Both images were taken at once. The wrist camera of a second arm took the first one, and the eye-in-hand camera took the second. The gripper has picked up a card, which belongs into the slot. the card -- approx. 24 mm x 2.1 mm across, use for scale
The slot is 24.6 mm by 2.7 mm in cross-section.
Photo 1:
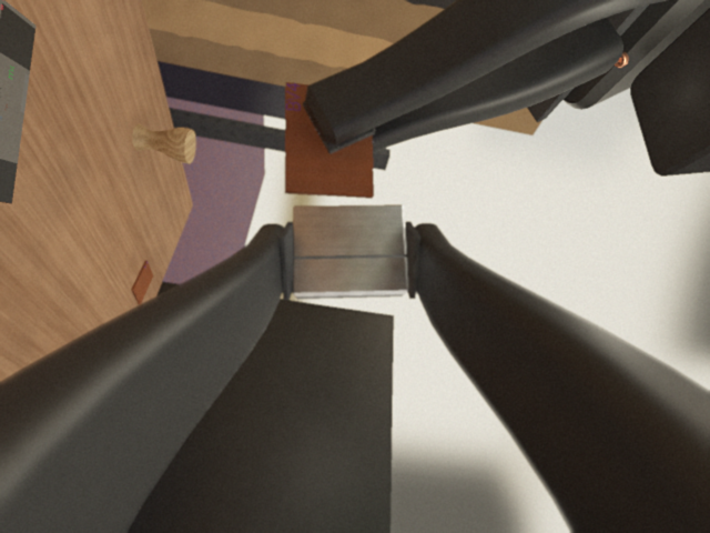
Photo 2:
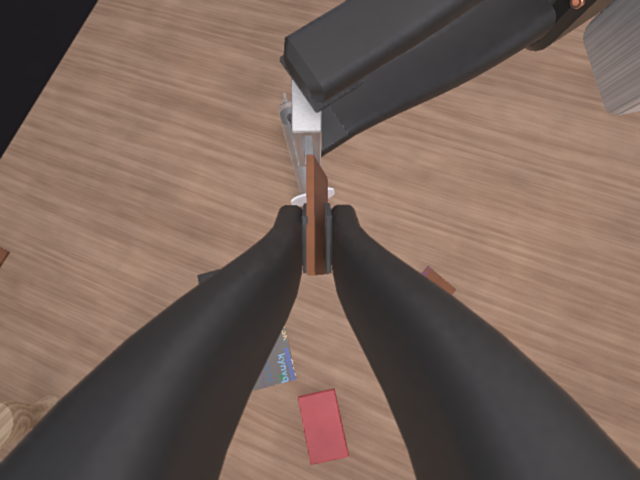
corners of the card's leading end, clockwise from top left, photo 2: (305, 154), (313, 154), (327, 177), (321, 177)
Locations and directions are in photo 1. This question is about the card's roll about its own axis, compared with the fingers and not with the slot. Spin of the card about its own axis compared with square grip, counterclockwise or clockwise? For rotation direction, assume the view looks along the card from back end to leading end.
counterclockwise
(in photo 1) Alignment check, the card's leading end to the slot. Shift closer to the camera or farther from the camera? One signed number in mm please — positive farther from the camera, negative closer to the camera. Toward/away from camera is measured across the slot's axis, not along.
2.8
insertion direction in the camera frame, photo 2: [-0.01, -1.00, 0.09]
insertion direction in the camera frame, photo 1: [0.03, 0.98, -0.20]
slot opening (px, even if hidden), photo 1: (348, 209)
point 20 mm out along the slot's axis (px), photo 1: (346, 142)
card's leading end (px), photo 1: (330, 195)
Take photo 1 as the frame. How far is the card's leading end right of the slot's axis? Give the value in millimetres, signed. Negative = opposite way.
-4.7
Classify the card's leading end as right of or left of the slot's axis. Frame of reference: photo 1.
left
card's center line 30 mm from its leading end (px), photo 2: (319, 268)
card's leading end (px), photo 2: (318, 167)
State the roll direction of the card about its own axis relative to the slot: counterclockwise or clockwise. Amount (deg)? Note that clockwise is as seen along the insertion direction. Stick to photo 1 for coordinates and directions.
counterclockwise, 10°
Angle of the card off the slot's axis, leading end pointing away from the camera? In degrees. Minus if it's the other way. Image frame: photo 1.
0
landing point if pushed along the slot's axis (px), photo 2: (317, 157)
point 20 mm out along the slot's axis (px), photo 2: (308, 221)
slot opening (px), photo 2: (308, 151)
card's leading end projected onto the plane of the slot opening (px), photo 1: (330, 206)
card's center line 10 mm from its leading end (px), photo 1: (329, 160)
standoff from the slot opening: 3.0 mm
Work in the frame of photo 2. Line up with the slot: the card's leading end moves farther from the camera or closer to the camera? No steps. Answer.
closer
